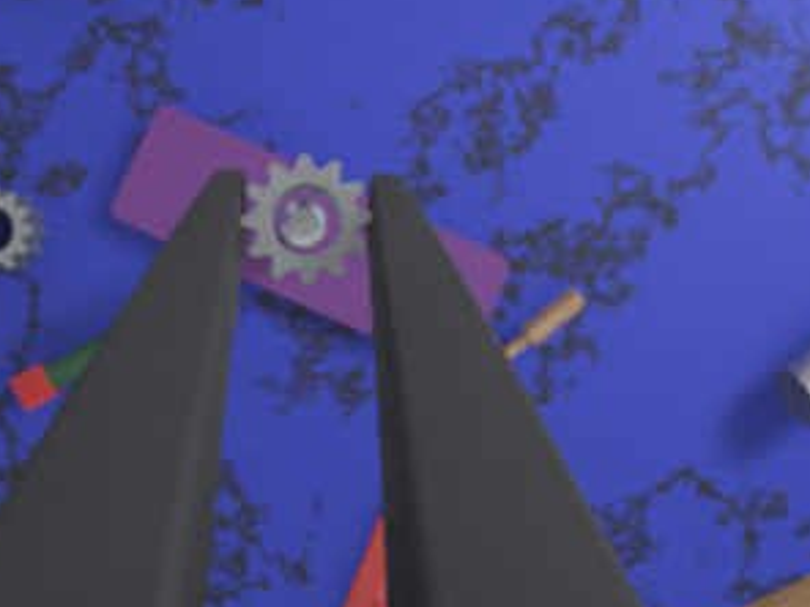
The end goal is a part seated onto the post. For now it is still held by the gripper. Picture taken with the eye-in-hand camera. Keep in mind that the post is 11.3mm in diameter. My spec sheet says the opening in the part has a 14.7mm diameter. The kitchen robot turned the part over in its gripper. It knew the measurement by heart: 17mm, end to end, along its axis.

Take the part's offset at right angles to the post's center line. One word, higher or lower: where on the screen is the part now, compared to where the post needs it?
lower
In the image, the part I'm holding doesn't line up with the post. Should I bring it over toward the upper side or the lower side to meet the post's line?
upper
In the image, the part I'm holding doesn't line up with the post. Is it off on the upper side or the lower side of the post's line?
lower
